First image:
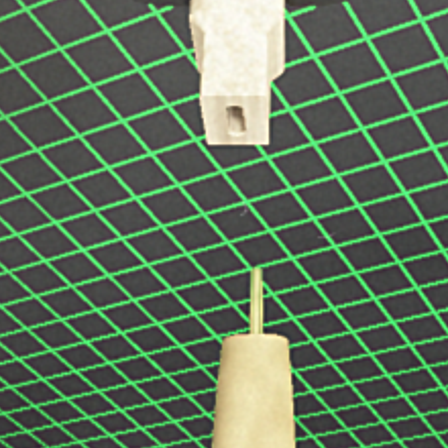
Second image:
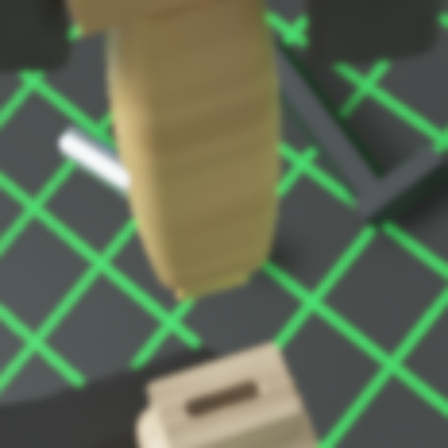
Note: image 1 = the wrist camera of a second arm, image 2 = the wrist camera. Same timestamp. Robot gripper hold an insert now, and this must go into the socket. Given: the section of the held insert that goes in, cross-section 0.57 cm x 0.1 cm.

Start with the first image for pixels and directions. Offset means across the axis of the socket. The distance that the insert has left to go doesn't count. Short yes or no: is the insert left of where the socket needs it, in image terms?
No
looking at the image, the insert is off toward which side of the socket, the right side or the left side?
the right side
